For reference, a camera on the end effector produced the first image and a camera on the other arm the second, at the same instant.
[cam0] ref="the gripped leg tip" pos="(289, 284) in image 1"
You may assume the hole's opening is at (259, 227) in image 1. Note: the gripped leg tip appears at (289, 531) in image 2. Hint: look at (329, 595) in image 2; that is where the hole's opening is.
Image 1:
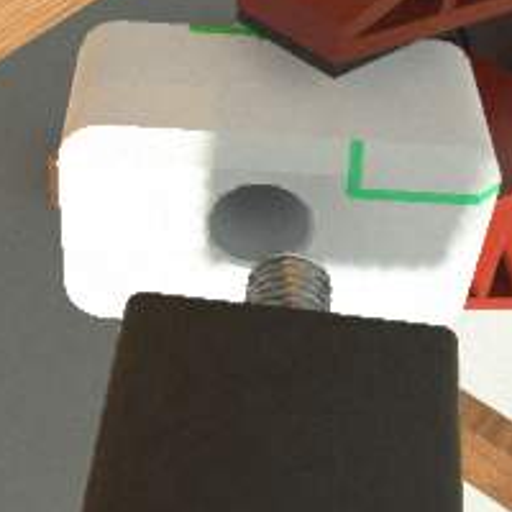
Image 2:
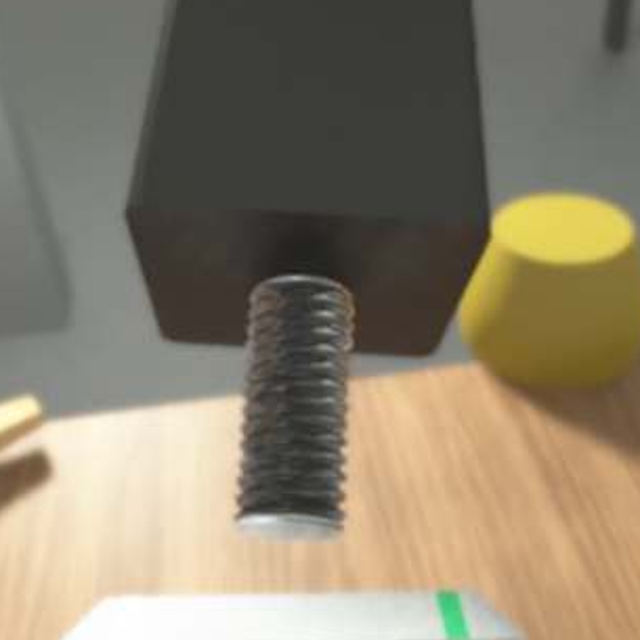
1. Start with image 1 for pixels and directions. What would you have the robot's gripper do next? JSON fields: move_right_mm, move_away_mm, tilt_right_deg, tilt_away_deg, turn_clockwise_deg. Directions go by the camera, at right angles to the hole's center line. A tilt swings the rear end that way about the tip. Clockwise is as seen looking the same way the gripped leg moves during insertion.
{"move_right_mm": -2.6, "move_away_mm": -3.1, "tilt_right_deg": 5, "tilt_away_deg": 5, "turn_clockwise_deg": 0}
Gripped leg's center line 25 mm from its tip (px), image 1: (270, 494)
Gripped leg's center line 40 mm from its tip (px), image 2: (315, 61)
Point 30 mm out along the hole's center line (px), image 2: (316, 206)
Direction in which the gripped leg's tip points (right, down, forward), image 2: [-0.06, 0.93, -0.37]
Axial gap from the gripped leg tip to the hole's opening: 4.3 mm
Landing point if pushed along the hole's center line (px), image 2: (290, 596)
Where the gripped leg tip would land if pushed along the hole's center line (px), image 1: (287, 252)

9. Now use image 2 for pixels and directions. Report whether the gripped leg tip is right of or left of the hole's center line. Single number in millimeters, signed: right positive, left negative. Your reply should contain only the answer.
-2.7
